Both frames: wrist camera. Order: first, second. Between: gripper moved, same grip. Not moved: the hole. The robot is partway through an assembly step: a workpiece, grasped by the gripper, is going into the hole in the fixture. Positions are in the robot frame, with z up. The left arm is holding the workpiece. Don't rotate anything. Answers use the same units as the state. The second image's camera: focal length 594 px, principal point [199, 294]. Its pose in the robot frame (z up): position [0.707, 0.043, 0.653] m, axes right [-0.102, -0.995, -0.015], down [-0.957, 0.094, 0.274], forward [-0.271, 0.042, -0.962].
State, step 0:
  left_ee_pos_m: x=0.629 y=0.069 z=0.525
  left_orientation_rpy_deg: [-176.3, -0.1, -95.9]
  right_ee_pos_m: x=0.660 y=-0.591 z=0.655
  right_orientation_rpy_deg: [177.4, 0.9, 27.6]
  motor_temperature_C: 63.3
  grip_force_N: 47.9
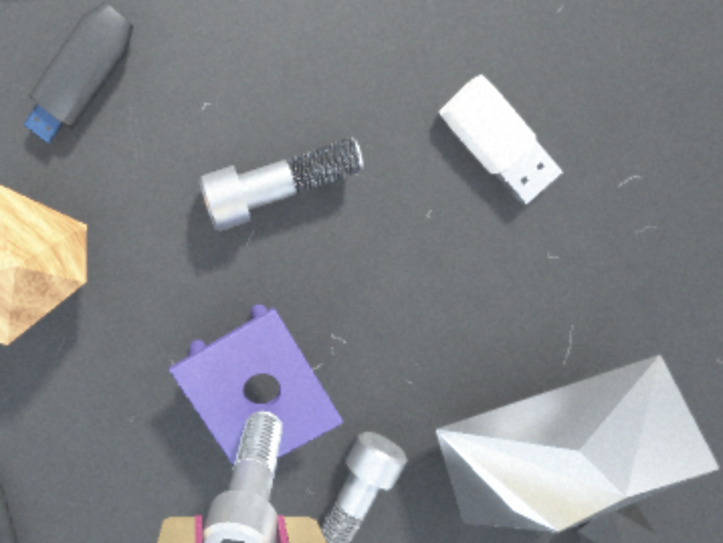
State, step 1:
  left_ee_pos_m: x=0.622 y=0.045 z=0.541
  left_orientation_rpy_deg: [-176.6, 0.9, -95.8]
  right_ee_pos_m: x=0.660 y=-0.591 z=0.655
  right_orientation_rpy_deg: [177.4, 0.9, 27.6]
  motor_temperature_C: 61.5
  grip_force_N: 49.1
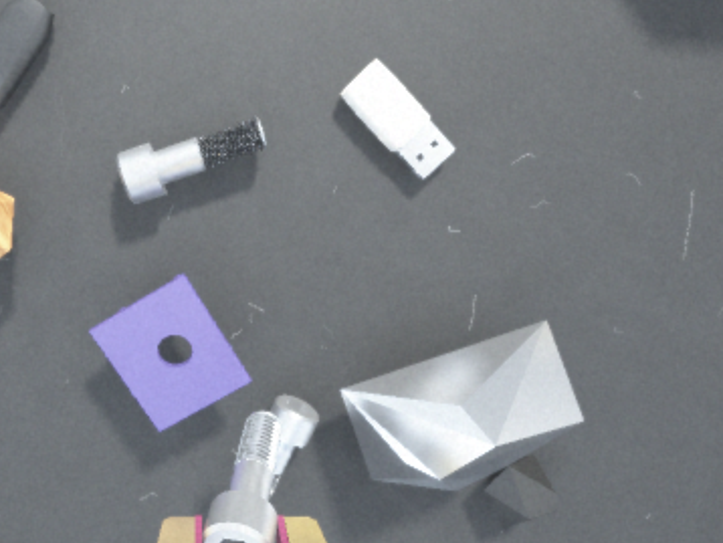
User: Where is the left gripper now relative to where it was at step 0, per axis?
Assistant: x=-0.007 y=-0.024 z=0.016
